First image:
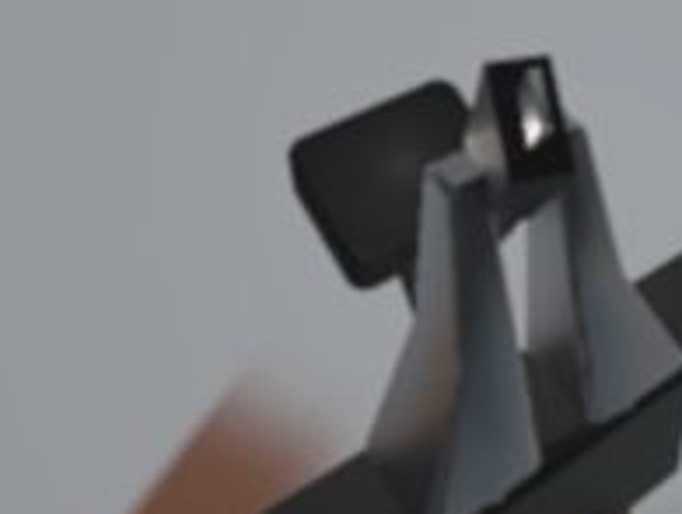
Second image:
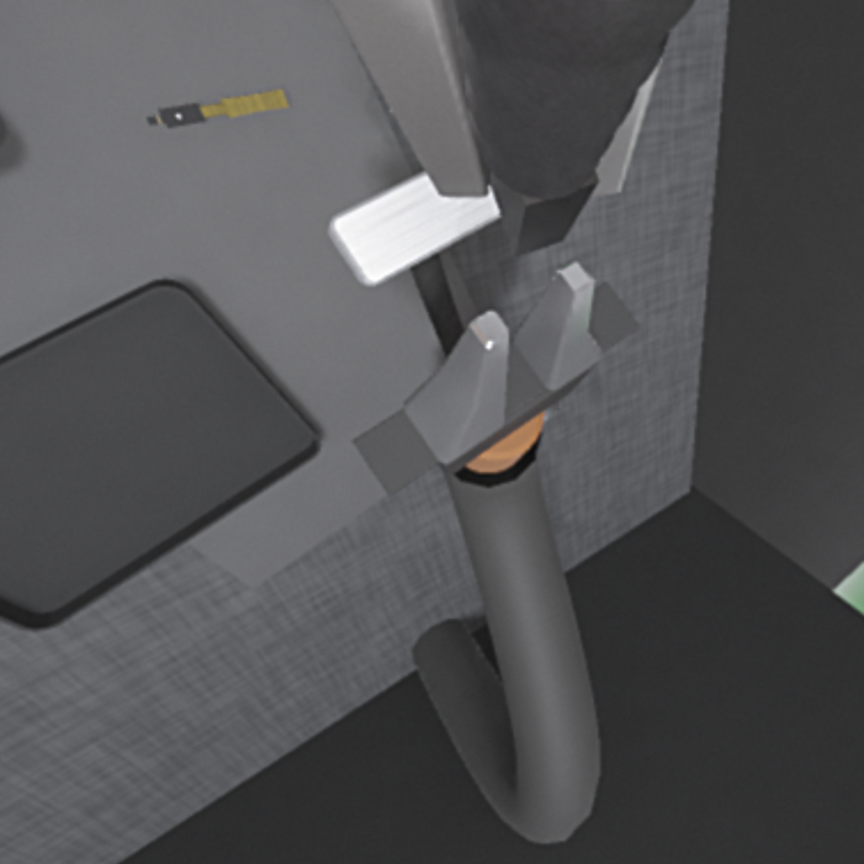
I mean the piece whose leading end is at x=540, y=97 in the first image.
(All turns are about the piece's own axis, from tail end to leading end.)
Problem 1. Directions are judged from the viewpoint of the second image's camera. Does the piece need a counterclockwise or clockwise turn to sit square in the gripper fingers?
clockwise
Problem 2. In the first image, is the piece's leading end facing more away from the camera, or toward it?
toward
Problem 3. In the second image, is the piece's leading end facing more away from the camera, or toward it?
away
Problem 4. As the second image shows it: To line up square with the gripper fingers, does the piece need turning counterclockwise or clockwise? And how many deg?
18° clockwise
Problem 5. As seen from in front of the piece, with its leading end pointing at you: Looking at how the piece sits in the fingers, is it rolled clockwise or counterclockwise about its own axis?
clockwise
